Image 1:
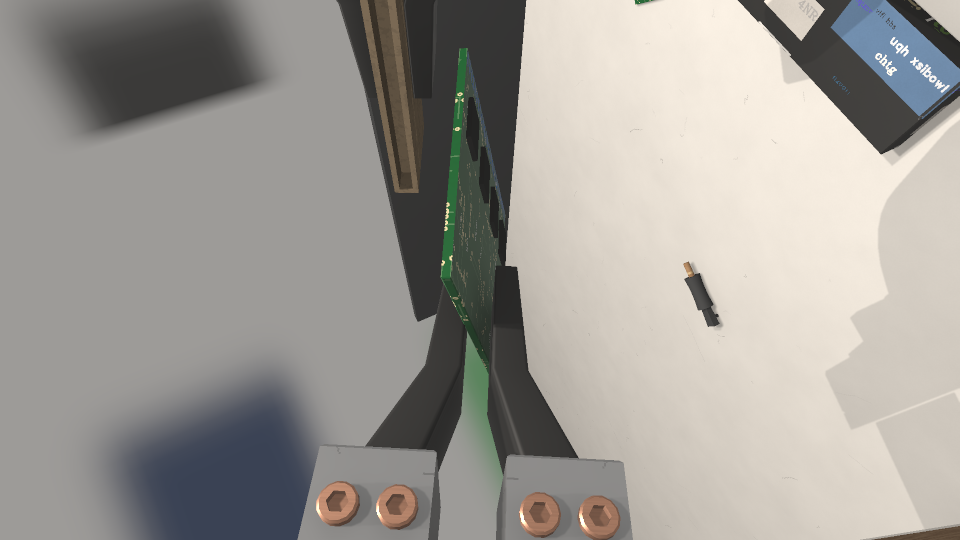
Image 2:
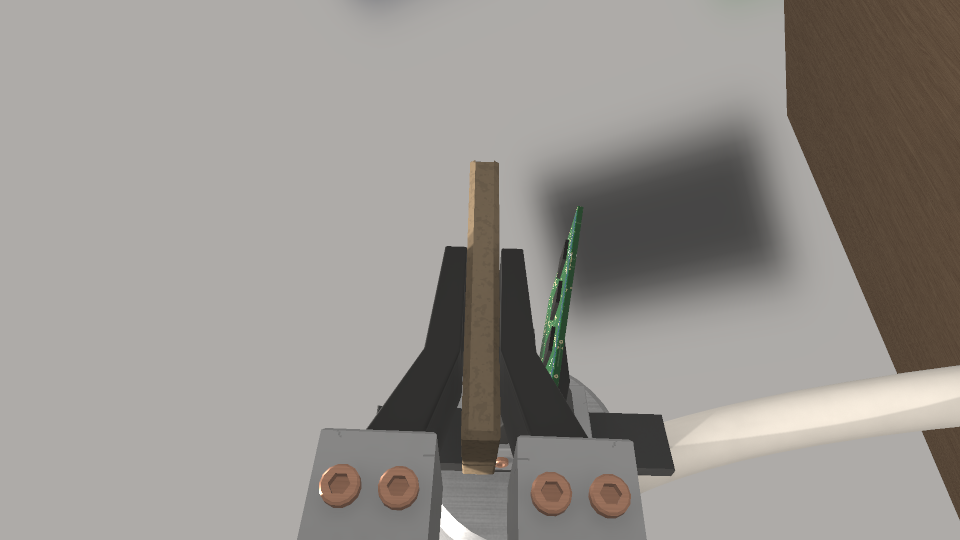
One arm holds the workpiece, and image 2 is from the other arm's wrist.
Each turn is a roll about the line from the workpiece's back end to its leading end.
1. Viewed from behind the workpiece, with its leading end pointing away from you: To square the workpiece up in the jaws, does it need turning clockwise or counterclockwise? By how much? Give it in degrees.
11 degrees clockwise

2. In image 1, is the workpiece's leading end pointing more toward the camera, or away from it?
Away

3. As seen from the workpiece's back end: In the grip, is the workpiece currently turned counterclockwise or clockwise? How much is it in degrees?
11 degrees counterclockwise

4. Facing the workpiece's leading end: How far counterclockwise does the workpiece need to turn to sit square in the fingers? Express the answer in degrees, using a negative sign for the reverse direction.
+11

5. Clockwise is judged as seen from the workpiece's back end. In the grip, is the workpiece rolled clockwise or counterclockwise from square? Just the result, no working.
Counterclockwise
